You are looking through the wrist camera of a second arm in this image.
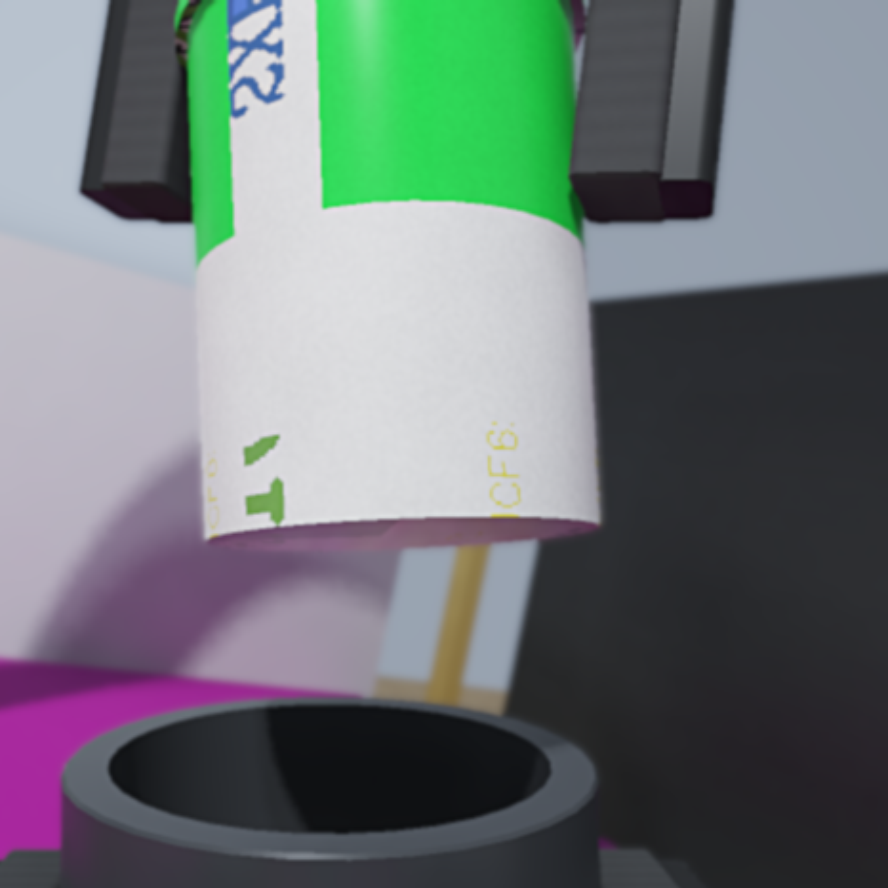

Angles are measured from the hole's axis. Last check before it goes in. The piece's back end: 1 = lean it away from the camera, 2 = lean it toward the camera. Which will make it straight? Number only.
2

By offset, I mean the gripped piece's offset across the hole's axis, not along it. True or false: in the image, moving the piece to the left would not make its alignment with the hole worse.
True

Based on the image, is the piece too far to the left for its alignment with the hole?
No

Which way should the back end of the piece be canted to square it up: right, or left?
It should be canted right.
